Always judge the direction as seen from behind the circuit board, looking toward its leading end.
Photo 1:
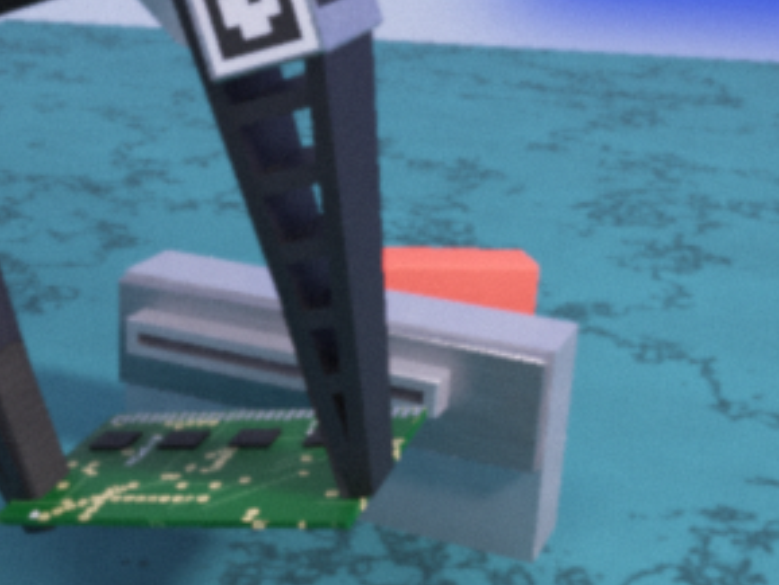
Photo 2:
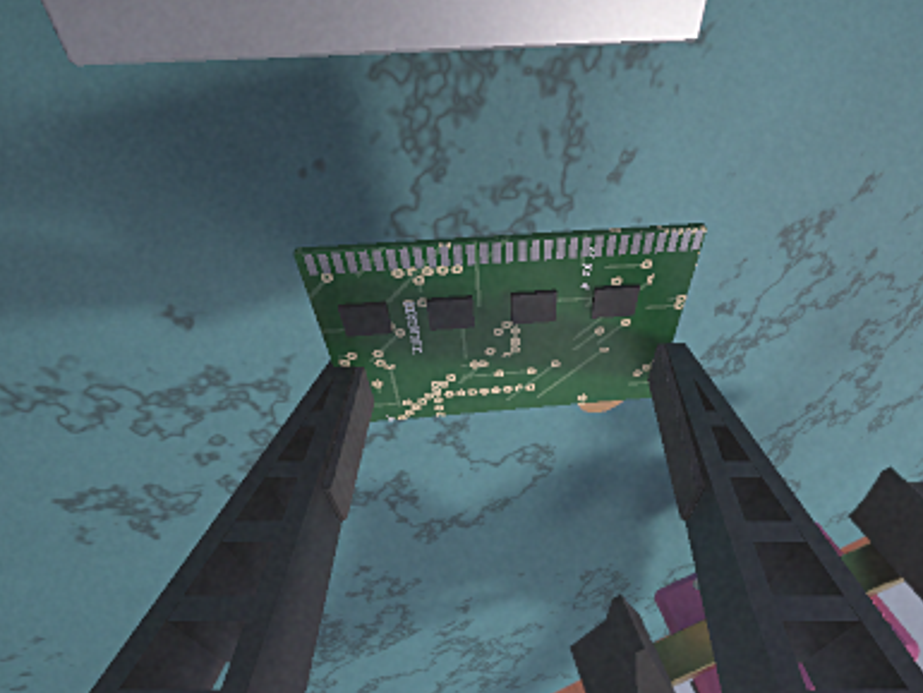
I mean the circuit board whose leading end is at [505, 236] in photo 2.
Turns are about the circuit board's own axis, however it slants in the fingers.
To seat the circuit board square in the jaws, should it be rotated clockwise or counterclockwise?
counterclockwise
